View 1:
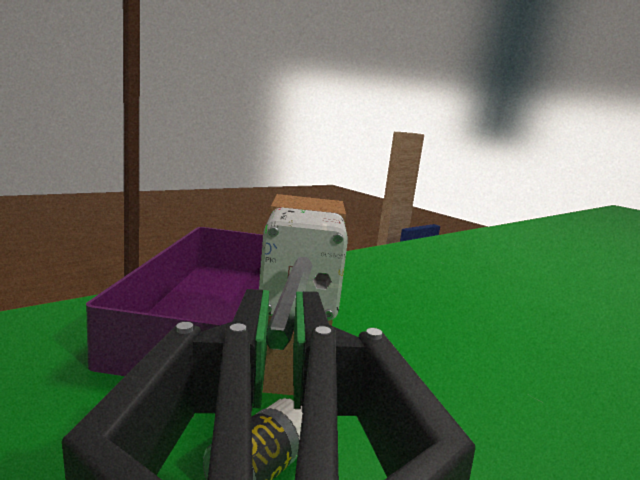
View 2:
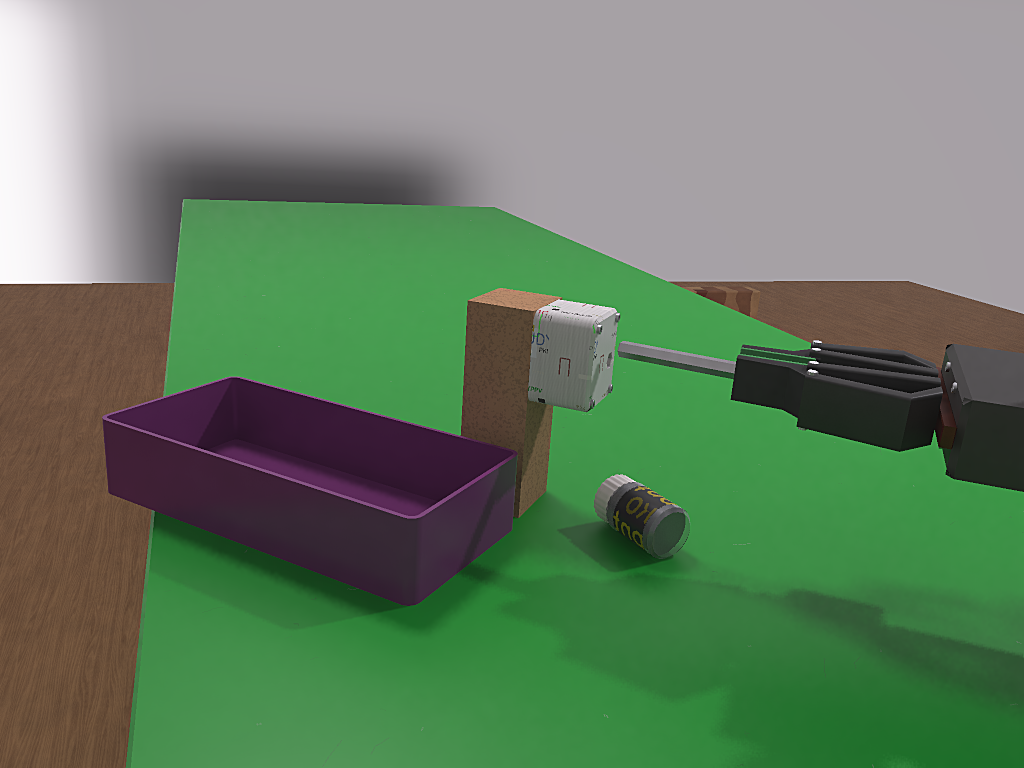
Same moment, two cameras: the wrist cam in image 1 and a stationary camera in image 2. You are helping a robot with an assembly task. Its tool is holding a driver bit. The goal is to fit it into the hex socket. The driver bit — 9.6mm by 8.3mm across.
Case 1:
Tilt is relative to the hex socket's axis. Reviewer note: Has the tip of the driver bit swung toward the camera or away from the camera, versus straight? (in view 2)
The tip has swung 4° away from the camera.
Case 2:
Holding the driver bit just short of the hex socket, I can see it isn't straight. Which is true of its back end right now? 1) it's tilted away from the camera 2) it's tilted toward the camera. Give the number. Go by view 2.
2
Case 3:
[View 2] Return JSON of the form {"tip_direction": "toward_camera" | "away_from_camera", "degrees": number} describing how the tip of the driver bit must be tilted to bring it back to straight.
{"tip_direction": "toward_camera", "degrees": 4}
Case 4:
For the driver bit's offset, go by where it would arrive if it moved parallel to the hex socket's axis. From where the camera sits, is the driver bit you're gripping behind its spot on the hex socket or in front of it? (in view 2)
In front
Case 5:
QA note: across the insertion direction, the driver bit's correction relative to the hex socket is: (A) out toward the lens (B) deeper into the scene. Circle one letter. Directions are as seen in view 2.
B
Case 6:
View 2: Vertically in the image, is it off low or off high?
High
